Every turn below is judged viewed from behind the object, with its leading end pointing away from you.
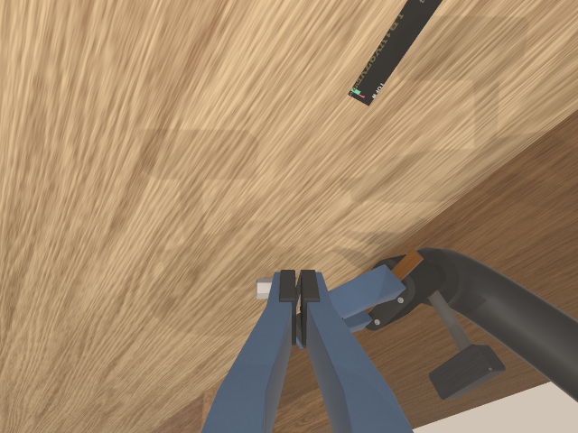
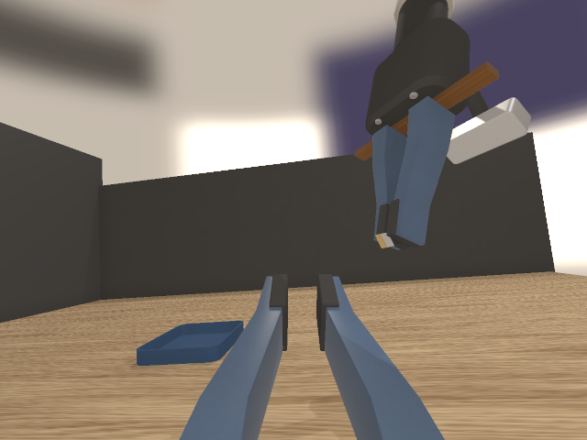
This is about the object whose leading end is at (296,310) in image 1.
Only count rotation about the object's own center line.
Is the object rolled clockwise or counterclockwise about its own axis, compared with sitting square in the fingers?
clockwise
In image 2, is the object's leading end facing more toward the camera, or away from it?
toward
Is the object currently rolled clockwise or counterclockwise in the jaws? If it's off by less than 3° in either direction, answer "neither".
clockwise
